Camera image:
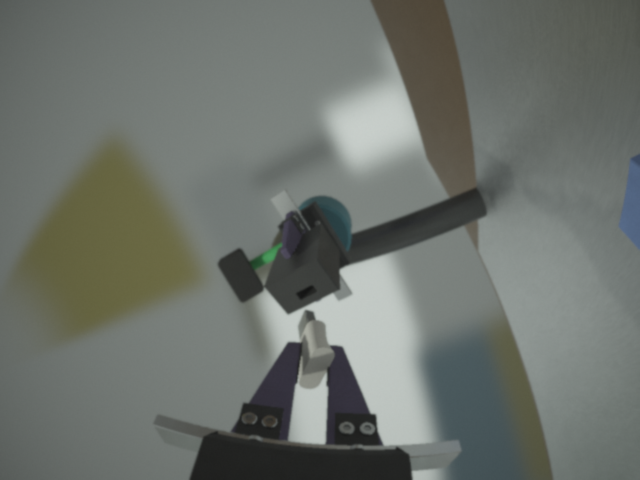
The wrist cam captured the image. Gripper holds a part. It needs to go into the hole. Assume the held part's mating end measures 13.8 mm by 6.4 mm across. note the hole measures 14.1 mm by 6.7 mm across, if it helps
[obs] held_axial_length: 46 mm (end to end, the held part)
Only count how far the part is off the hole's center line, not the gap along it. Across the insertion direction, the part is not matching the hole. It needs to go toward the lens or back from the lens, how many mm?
Back from the lens, 2 mm.

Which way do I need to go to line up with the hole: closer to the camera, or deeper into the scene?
Deeper into the scene.

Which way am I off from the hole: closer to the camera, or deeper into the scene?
Closer to the camera.

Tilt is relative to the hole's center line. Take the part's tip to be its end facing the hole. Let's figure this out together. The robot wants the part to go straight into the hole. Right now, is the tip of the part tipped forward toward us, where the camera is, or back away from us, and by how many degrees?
Back away from us, 8 degrees.

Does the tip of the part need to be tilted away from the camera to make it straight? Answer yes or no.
no

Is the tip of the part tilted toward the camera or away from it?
away

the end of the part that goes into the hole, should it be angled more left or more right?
right

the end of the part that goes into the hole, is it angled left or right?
left

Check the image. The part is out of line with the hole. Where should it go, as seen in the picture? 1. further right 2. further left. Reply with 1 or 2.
2

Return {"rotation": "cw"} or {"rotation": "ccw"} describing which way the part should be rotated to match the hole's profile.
{"rotation": "cw"}

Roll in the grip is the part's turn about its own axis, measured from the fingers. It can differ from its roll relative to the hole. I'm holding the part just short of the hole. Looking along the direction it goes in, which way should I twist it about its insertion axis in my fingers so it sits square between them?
Counterclockwise

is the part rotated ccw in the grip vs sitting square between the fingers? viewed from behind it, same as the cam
no

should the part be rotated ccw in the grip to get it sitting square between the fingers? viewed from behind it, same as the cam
yes
